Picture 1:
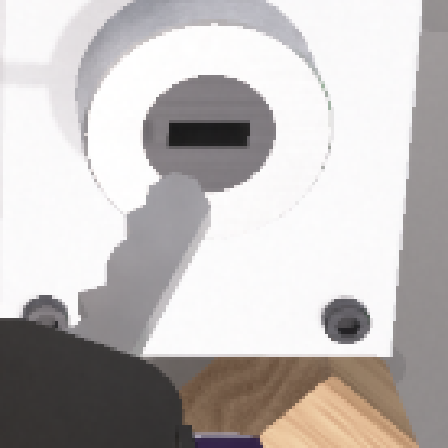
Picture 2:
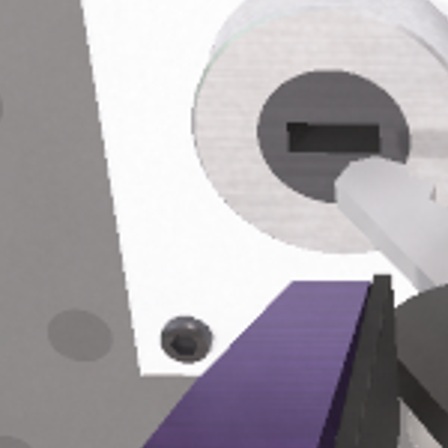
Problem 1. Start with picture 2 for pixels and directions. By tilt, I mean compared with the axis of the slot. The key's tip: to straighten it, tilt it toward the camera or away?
Toward, by 14°.
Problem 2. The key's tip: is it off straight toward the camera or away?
Away, by 14°.
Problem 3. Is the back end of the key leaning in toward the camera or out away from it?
toward
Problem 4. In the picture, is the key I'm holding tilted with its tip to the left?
Yes
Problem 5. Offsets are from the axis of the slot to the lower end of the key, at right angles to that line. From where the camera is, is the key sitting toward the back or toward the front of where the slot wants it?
front
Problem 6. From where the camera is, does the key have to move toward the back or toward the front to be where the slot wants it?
back
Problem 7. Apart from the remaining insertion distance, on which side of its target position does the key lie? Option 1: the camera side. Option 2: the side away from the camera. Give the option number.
1
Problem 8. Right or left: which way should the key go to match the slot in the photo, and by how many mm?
Left, 3 mm
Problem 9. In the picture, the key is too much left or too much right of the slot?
Too much right
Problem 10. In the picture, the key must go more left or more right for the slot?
More left
